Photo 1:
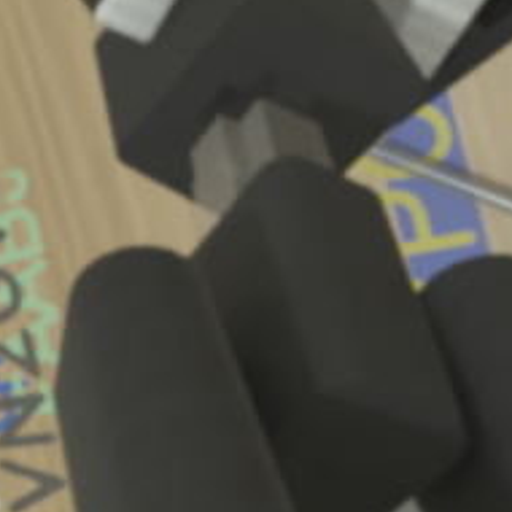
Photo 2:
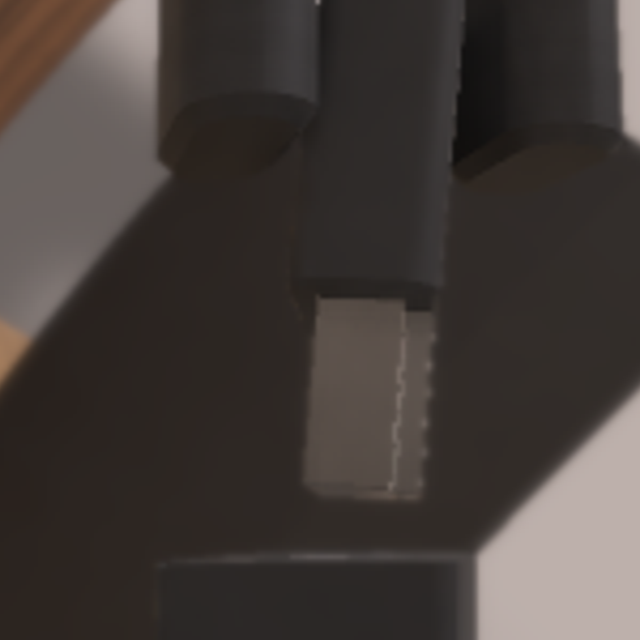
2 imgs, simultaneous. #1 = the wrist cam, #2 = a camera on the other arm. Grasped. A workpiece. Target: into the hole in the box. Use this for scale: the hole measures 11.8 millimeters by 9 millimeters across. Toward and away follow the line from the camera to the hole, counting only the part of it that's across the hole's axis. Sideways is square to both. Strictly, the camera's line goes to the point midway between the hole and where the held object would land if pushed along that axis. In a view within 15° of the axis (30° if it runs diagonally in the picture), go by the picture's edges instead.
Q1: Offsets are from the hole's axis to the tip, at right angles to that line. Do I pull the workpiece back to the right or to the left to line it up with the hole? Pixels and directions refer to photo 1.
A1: right
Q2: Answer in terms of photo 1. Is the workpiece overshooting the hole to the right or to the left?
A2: left
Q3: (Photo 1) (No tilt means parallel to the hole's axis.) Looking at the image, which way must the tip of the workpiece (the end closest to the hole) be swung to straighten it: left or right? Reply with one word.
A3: left
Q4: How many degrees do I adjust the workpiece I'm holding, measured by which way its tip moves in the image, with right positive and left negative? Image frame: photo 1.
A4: -4°
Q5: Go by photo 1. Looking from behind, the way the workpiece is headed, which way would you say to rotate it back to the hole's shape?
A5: Clockwise.
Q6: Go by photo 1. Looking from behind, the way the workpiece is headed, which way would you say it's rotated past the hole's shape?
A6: Counterclockwise.
